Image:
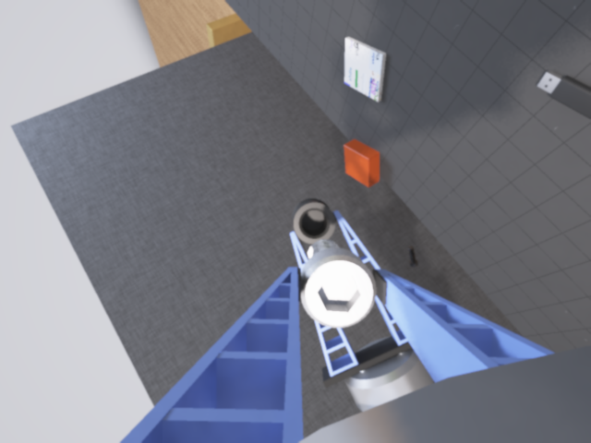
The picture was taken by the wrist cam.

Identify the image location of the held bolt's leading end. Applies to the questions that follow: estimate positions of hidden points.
(324, 255)

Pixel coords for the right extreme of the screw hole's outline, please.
(327, 223)

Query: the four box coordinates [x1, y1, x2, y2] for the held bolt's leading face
[309, 240, 339, 269]

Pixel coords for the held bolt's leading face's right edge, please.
(339, 255)

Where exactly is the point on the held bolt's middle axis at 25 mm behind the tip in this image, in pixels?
(328, 266)

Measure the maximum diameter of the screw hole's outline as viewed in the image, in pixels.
26

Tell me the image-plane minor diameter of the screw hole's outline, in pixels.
26

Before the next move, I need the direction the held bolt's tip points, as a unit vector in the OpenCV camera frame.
[-0.01, -0.14, 0.99]

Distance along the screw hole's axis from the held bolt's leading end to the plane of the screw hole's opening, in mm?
Hard to tell when looking along the axis: probably 57 to 85 mm. A look from the side would settle it.

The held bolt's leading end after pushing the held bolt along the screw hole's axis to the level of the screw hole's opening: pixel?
(317, 237)

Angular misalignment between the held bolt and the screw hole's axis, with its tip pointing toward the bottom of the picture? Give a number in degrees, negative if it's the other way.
-1

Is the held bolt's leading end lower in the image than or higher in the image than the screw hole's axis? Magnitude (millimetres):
11 mm lower

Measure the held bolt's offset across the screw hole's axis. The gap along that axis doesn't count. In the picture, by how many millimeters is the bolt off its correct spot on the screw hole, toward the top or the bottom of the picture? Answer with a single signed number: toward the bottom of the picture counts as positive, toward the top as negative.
+11 mm

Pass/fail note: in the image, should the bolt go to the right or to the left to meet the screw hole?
To the left

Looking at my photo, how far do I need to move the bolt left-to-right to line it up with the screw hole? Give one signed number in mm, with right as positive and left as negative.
-2 mm

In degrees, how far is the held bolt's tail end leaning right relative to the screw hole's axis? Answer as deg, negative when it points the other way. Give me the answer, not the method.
0
